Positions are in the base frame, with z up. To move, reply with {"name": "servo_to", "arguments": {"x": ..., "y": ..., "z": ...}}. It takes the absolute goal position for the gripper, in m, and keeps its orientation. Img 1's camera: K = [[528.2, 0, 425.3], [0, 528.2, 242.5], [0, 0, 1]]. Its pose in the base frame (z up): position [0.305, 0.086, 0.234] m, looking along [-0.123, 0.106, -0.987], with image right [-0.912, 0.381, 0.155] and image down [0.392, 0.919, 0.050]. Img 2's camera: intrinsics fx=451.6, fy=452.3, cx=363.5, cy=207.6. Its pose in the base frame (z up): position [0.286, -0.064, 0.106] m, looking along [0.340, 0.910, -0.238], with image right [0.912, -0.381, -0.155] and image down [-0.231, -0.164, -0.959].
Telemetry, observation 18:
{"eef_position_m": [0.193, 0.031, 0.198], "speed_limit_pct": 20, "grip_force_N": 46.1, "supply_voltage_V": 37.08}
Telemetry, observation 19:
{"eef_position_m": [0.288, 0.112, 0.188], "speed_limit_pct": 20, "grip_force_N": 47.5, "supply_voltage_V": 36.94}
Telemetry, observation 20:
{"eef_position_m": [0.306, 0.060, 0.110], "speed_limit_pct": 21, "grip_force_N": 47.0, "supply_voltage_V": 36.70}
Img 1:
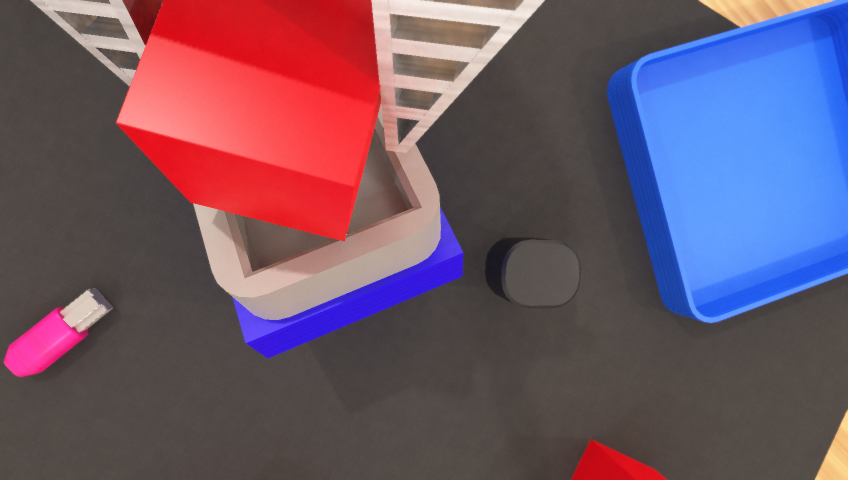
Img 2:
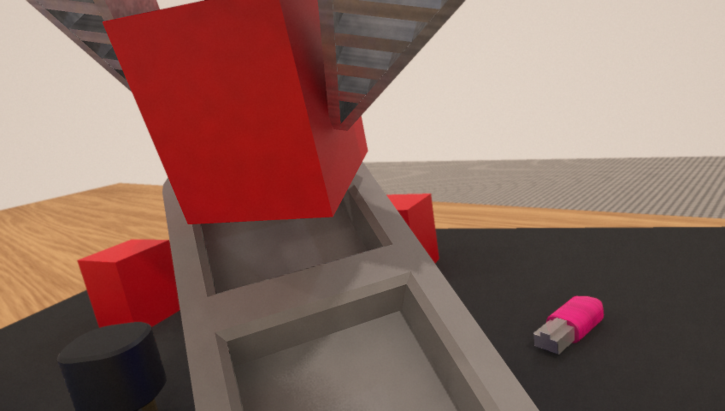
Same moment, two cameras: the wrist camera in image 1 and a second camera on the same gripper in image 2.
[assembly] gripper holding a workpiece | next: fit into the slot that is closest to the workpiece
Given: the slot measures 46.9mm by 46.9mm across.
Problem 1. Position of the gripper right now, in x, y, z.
[0.306, 0.060, 0.110]

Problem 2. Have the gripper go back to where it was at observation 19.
{"name": "servo_to", "arguments": {"x": 0.288, "y": 0.112, "z": 0.188}}
